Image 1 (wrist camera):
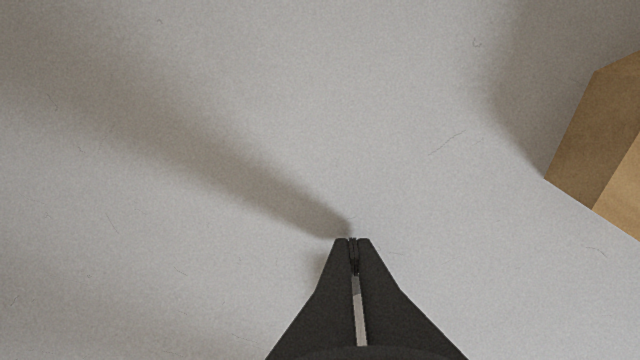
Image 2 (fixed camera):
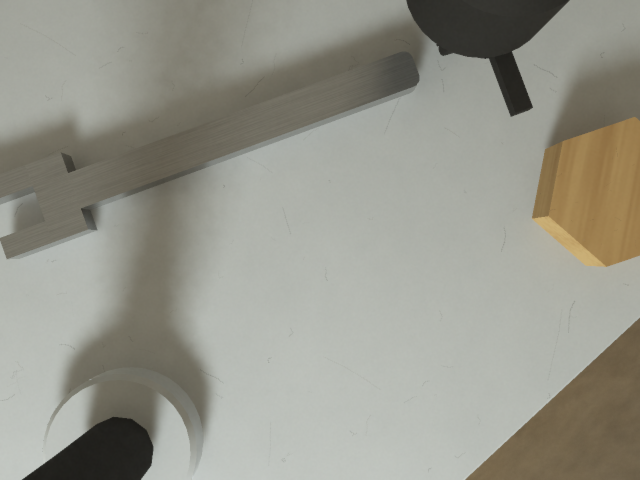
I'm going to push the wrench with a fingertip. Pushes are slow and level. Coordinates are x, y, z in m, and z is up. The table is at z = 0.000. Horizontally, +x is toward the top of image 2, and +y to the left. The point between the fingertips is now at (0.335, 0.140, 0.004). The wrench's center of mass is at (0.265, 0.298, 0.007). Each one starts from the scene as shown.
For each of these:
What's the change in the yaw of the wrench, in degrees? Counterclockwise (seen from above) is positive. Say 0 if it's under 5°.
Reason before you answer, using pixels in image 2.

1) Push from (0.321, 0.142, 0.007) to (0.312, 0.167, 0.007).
Center of mass: (188, 152)
Path: (442, 59) to (402, 74)
The line of the push goes through the center of mass.
That leaves almost no lever to turn it.
Answer: 0

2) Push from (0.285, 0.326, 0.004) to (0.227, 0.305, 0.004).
Center of mass: (188, 152)
Path: (143, 120) to (177, 214)
Looking along the push, its line passes 0.020 m right of the center of mass.
Pushing on the right turns it counterclockwise.
Answer: 21

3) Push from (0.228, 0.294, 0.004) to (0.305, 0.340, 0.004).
Center of mass: (188, 152)
Path: (194, 213) to (120, 87)
Looking along the push, its line passes 0.016 m left of the center of mass.
Pushing on the left turns it clockwise.
Answer: -24

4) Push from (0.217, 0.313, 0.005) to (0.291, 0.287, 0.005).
Center of mass: (188, 152)
Path: (162, 230) to (206, 110)
Looking along the push, its line passes 0.001 m right of the center of mass.
That leaves almost no lever to turn it.
Answer: 0
